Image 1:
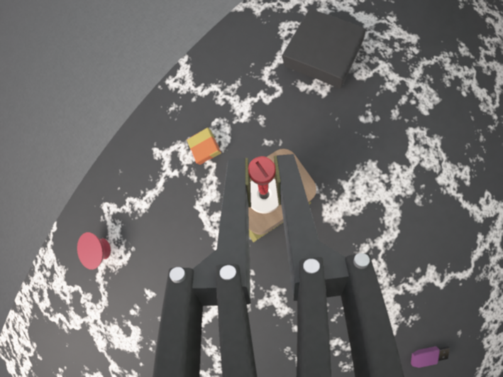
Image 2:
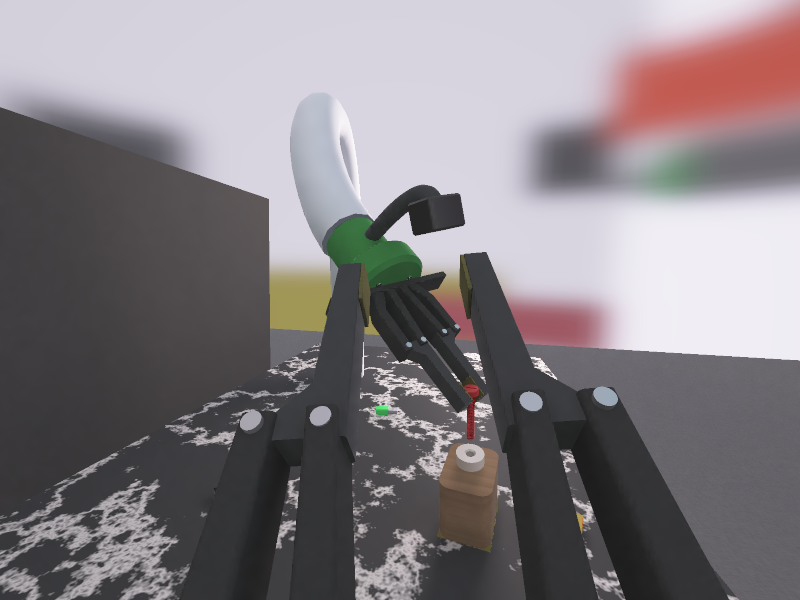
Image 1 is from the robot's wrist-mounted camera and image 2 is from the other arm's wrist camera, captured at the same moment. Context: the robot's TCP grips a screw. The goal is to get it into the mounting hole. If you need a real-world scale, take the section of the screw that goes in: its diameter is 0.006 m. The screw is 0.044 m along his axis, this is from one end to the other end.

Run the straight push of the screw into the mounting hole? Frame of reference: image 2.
Yes. It's lined up and straight, so push it straight in.
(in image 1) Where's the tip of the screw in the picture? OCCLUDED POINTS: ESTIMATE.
(263, 189)
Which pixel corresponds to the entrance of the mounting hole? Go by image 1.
(264, 193)
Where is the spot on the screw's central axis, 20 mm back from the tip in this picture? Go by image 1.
(262, 181)
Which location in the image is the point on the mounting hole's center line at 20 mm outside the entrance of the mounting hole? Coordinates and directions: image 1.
(263, 187)
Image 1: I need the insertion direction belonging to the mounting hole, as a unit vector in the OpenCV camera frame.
[0.06, 0.19, 0.98]
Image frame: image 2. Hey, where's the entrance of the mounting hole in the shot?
(470, 452)
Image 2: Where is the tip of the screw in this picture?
(470, 438)
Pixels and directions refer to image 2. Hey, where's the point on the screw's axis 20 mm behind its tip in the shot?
(470, 415)
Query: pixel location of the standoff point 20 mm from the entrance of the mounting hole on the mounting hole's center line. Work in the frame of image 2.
(470, 430)
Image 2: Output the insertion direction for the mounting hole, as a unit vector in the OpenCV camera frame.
[0.04, 0.96, 0.28]
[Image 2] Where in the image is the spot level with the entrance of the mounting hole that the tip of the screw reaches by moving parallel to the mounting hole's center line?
(470, 452)
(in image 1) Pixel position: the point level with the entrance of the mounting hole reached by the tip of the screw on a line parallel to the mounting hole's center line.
(263, 193)
